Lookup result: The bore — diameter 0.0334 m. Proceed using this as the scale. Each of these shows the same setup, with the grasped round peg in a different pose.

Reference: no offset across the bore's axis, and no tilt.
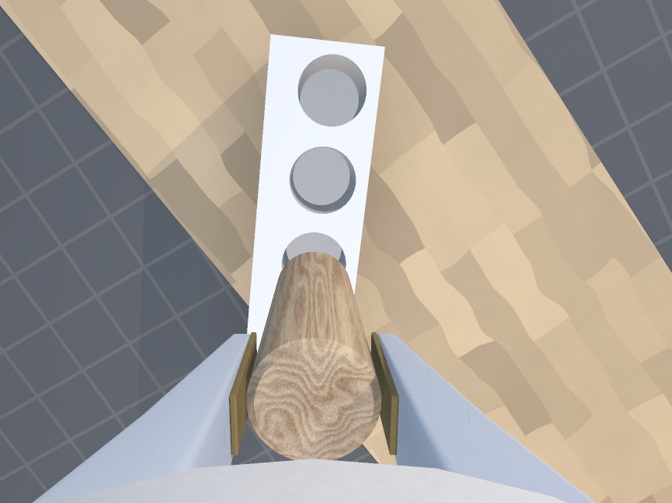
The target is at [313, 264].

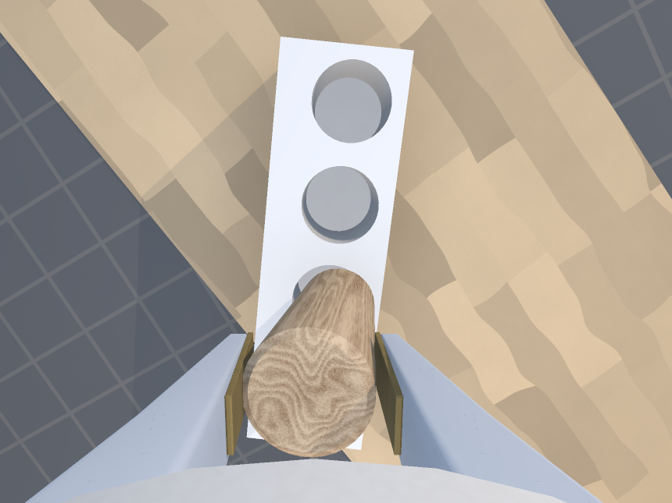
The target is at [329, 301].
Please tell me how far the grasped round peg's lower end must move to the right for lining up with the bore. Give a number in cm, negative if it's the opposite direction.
-0.38

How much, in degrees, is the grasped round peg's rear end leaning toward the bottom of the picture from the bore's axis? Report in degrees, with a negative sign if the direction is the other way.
-4
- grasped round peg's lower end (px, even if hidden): [337, 303]

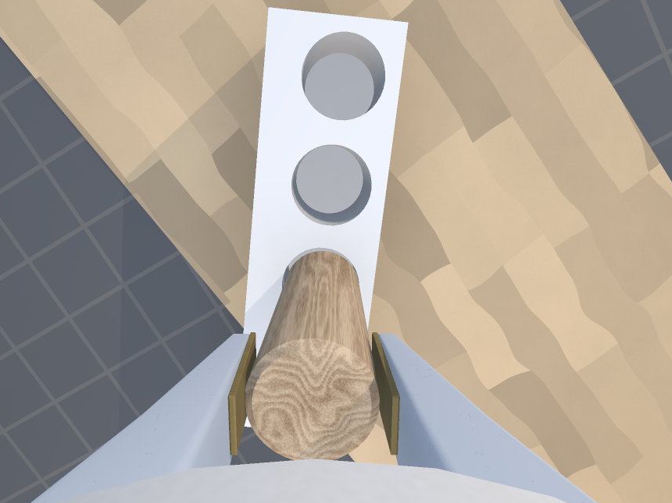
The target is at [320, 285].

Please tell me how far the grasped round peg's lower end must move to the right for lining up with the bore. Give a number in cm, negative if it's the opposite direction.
-0.07

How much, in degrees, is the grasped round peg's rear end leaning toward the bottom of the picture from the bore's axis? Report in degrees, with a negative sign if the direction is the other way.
0
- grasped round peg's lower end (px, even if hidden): [322, 285]

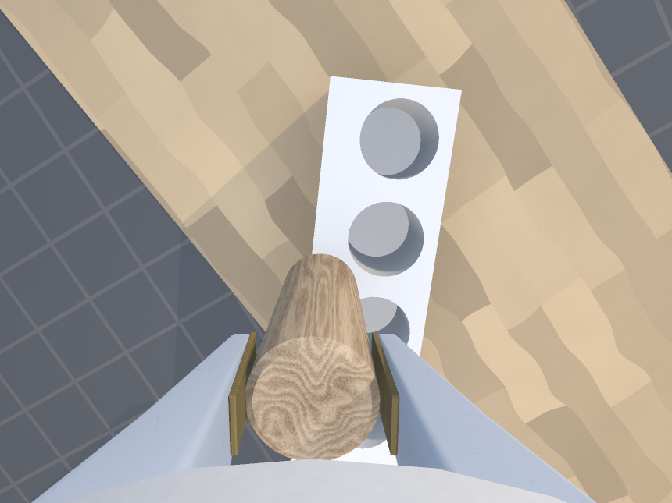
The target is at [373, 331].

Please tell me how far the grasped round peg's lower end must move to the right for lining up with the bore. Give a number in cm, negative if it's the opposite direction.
2.12

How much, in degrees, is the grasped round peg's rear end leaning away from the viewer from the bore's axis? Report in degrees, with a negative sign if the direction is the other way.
-1
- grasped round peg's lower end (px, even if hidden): [320, 288]
